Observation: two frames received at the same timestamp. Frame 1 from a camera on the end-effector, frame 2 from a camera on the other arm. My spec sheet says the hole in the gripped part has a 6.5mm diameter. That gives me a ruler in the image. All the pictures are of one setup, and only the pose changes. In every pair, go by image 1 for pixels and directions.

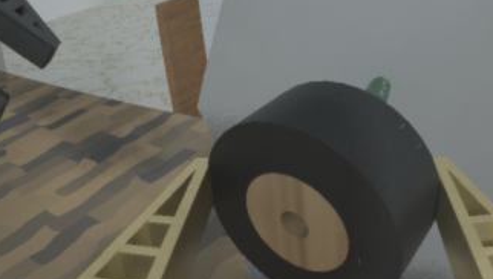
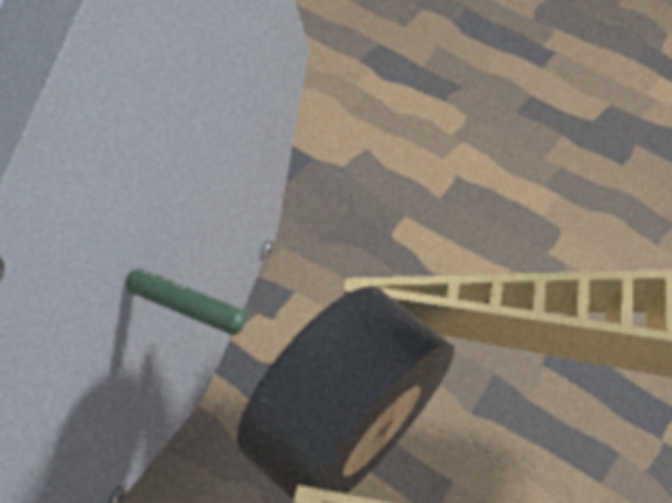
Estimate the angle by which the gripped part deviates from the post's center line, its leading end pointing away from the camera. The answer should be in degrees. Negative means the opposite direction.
-7

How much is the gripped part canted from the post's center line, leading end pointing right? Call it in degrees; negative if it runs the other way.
17

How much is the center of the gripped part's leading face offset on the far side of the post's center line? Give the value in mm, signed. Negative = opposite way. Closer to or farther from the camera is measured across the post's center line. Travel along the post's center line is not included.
3.2

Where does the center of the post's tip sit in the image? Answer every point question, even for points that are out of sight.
(367, 127)

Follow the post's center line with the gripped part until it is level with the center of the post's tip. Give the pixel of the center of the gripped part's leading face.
(358, 136)

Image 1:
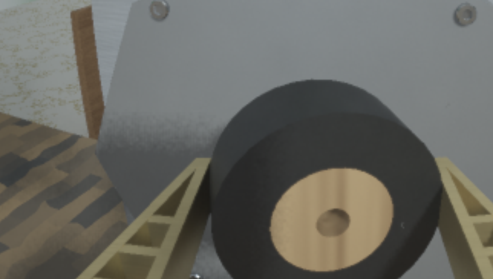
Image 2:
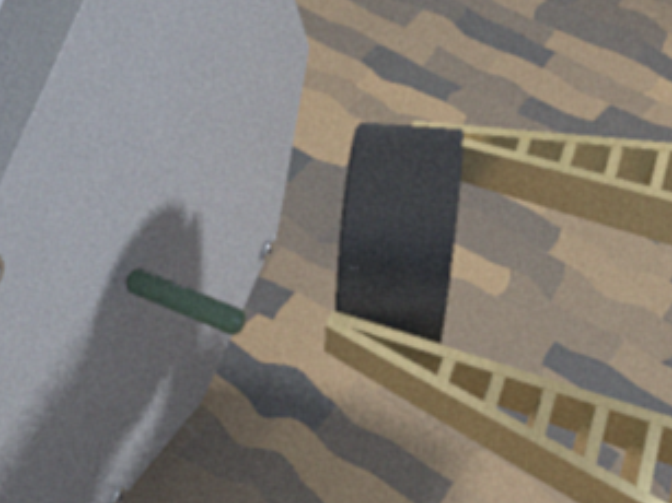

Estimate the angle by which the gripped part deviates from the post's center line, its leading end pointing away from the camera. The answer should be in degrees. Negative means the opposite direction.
8

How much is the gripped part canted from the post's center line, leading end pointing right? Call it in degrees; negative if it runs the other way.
-15

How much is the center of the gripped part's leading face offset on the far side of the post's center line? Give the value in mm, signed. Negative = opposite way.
-20.7

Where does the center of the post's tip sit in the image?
(245, 191)

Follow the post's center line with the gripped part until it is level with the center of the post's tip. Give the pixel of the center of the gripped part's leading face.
(317, 142)

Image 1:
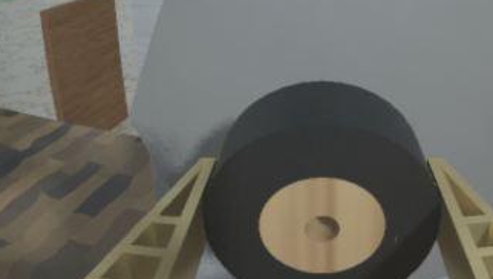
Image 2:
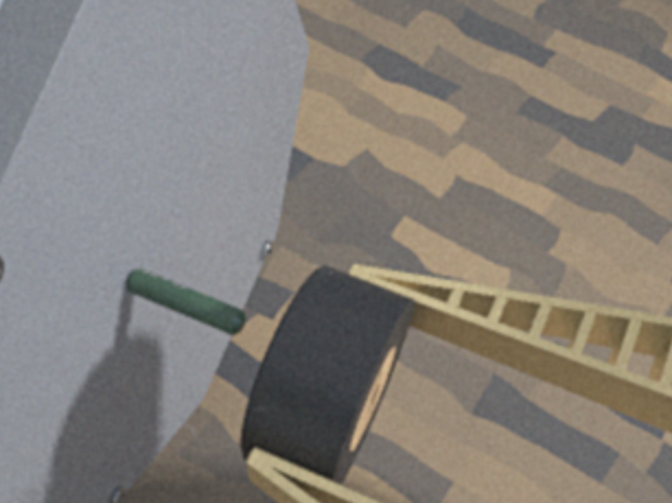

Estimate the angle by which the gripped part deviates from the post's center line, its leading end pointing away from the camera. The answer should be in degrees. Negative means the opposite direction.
-1

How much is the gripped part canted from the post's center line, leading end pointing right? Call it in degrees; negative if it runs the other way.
-1

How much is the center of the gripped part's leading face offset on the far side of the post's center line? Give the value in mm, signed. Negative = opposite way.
3.7

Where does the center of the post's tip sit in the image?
(331, 134)

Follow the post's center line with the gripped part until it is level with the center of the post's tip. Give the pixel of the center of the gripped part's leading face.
(321, 147)
